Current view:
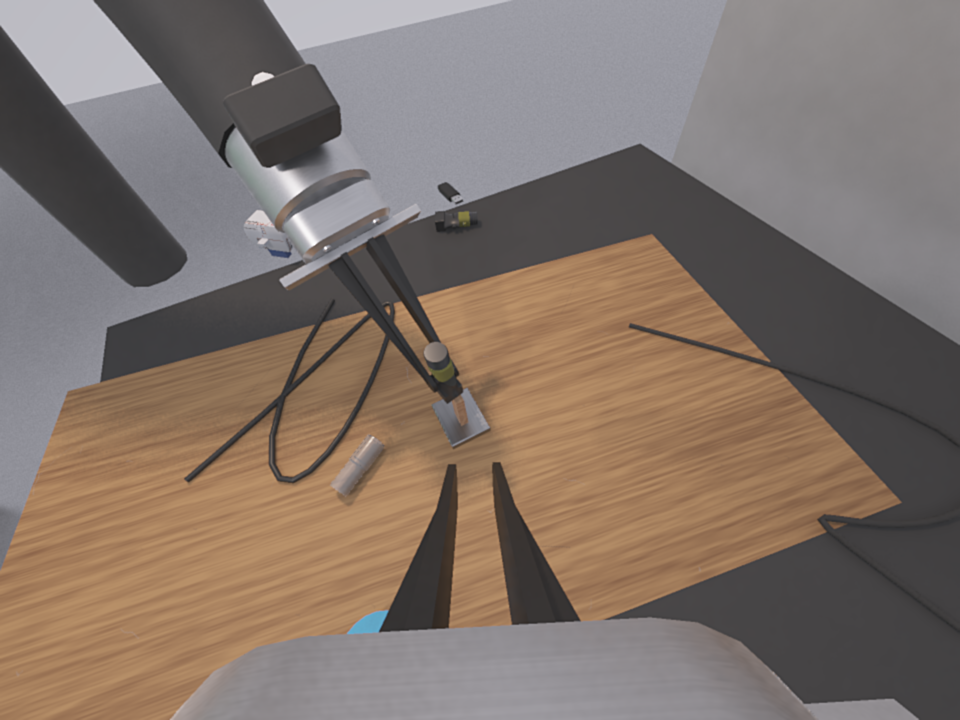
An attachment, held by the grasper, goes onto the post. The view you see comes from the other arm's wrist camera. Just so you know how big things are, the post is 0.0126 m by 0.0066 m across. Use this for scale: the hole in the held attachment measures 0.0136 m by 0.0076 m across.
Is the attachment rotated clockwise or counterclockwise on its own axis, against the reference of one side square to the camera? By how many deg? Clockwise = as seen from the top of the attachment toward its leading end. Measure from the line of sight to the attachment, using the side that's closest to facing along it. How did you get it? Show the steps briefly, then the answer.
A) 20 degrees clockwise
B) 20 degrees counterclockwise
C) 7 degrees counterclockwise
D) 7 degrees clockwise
Across its leading end, its midline runs from x=438, y=394 to x=455, y=381
Square to the camera, that would run from x=437, y=391 to x=457, y=384
So it's rolled about 20° counterclockwise
Answer: B

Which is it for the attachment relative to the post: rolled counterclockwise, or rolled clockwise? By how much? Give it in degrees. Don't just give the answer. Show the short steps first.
Across its leading end, its midline runs from x=438, y=394 to x=455, y=381
Matched to the post, that would run from x=437, y=392 to x=456, y=383
So it's rolled about 11° counterclockwise
Answer: Counterclockwise, 11 degrees

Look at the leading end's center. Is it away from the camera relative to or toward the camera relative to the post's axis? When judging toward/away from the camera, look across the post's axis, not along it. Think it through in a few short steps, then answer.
Leading end at x=447, y=387, post at x=456, y=395
Gap along the axis ≈ 10.0 mm
Pushed straight on, it lands at x=449, y=394
Its miss has a component of 3.0 px away from the camera
Scale that way ≈ 1.15 px/mm
Offset = 3.0 / 1.15 = 2.6 mm
Answer: Away

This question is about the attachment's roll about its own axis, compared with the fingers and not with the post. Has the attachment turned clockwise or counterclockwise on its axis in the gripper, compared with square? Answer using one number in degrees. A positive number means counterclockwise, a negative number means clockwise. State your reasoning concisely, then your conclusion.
Across its leading end, its midline runs from x=438, y=394 to x=455, y=381
Square in the fingers, that would run from x=438, y=394 to x=455, y=381
So it's rolled about 0°
Answer: 0

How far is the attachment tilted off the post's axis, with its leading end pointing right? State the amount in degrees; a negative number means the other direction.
1

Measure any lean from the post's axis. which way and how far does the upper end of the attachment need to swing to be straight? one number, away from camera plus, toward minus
+5°

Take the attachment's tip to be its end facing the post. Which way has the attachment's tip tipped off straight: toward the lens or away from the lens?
Away from the lens, by 5°.

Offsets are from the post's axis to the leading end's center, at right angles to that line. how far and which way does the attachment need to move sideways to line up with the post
5.2 mm right

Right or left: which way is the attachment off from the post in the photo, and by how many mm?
Left, 5.2 mm
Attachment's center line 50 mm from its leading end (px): x=435, y=353
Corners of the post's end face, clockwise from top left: x=449, y=391, x=457, y=387, x=464, y=400, x=456, y=404
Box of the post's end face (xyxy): [449, 387, 464, 404]
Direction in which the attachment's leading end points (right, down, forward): [0.07, 0.49, 0.87]
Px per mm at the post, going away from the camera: 1.2
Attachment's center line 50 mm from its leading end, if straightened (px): x=436, y=346
